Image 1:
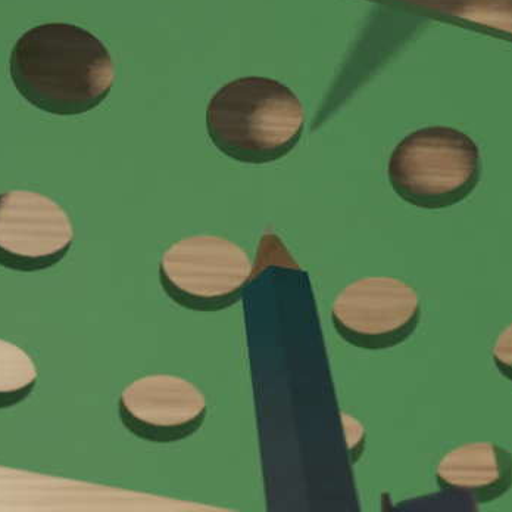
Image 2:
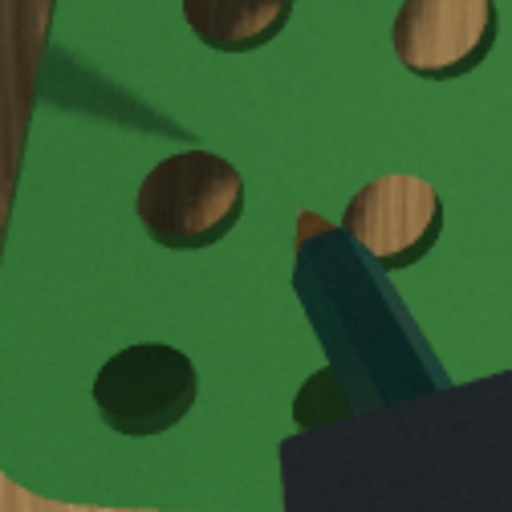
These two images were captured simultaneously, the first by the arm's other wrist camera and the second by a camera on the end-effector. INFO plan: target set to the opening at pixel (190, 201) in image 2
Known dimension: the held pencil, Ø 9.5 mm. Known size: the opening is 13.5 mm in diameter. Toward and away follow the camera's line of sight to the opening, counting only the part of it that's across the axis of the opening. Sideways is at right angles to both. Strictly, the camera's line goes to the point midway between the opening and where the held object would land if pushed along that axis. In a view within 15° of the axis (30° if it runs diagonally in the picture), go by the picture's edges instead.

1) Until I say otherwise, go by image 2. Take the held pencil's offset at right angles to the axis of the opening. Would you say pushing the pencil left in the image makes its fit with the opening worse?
No

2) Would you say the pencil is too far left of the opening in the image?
No

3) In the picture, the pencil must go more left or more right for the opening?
More left

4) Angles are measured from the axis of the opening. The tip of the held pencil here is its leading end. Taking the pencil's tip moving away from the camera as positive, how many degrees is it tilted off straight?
7°

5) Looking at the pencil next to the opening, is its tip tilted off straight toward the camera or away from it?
Its tip is tilted off away from the camera.

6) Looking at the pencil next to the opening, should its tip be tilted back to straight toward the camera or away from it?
Its tip should be tilted back toward the camera.
